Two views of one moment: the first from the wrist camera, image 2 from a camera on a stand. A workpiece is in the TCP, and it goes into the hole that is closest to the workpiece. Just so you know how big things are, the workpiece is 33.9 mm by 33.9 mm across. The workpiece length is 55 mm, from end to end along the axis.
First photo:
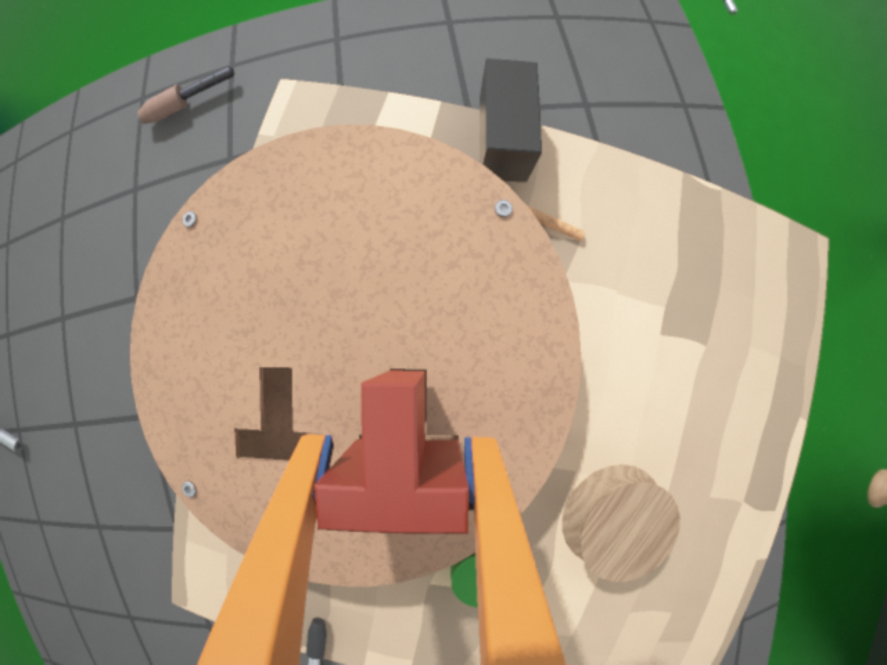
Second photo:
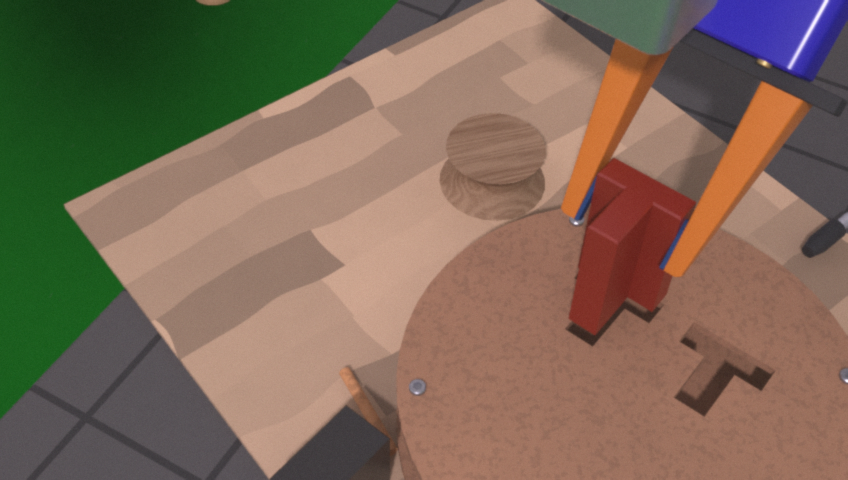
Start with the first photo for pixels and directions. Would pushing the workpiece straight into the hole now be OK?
Yes. It's lined up and straight, so push it straight in.
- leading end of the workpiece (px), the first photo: (407, 421)
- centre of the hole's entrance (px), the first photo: (408, 419)
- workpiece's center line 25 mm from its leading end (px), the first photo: (400, 436)
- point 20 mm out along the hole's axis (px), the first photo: (403, 429)
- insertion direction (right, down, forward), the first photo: [-0.02, 0.03, 1.00]
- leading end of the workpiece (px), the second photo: (605, 300)
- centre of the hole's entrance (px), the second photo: (603, 309)
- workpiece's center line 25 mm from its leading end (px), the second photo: (615, 259)
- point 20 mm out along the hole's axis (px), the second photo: (611, 277)
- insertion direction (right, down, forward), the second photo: [-0.02, 0.64, 0.77]
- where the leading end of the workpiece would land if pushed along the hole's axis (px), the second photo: (603, 309)
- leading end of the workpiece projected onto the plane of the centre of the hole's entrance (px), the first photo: (408, 419)
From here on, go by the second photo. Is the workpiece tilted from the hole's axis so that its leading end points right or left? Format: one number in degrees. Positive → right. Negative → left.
0.1
